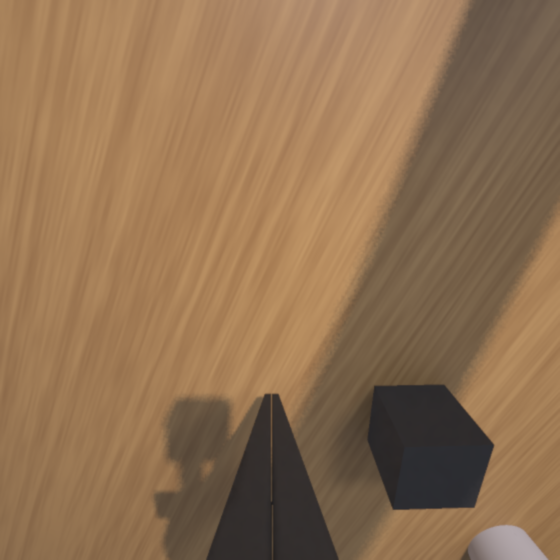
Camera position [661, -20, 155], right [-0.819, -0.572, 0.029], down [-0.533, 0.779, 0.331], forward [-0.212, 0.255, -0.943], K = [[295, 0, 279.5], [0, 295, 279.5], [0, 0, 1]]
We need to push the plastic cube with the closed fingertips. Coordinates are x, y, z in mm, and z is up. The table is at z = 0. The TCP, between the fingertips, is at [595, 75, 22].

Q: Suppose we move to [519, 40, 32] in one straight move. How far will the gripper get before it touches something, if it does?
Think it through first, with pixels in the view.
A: Path of the gripper's tip: [271, 398] to [424, 430]
Height above the table: 22 mm to 32 mm
After 61 mm, a finger hits the plastic cube at [405, 447].
Answer: About 61 mm

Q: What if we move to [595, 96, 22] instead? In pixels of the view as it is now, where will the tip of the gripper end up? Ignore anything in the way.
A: [250, 423]

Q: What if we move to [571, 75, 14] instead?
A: [305, 407]

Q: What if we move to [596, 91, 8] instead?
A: [255, 398]

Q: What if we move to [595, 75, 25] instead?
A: [271, 401]

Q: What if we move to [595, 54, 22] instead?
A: [294, 371]
